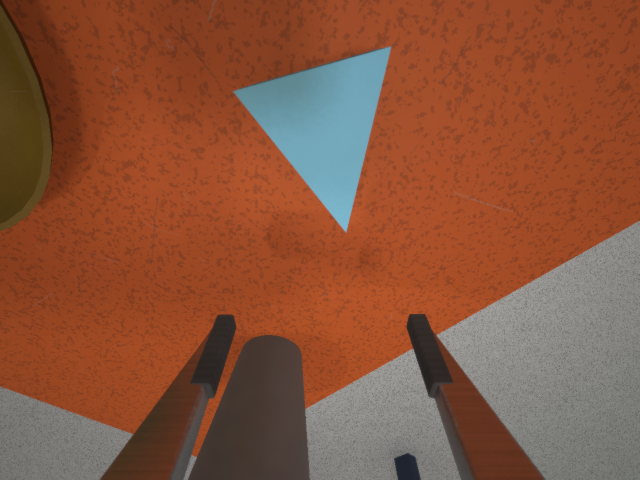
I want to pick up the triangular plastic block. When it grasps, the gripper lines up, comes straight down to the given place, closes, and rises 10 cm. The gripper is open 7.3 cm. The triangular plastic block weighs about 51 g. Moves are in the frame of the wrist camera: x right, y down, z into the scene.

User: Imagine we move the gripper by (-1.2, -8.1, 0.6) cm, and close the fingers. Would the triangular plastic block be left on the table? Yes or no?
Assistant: No
